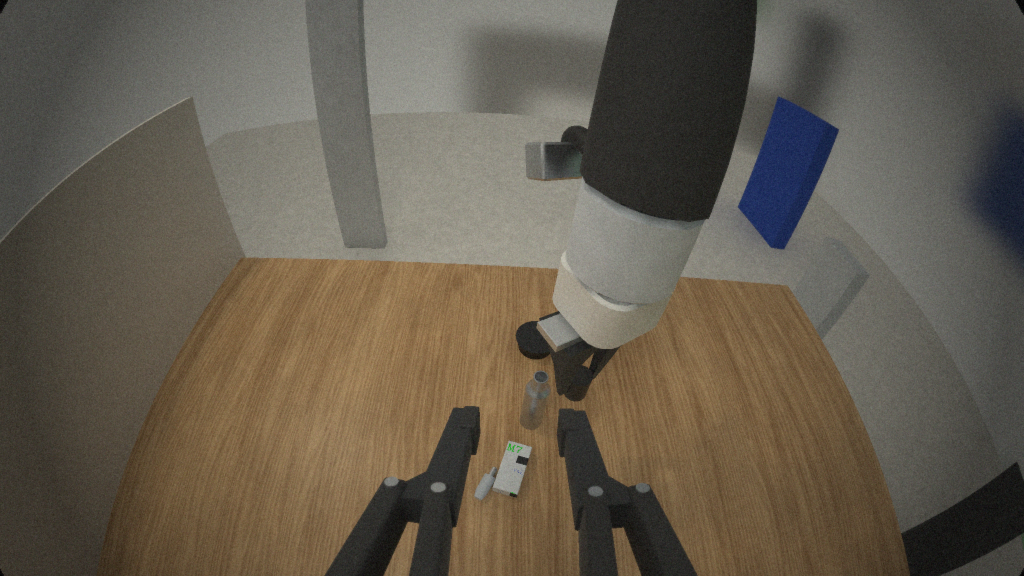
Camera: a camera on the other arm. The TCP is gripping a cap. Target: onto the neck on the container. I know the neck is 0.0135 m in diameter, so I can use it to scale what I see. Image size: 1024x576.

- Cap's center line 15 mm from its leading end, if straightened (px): (578, 381)
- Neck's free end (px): (541, 376)
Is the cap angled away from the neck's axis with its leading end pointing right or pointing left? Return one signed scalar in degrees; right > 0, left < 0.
1
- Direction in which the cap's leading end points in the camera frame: [-0.04, 0.71, 0.70]
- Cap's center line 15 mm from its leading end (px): (578, 381)
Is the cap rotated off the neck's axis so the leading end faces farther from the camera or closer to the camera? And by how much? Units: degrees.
2° farther
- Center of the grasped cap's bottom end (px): (574, 391)
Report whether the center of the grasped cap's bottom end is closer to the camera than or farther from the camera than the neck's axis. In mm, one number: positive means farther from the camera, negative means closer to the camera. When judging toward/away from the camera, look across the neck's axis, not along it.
-15
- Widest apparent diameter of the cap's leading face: 23 px
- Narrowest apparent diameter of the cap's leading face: 20 px
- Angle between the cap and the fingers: 4°
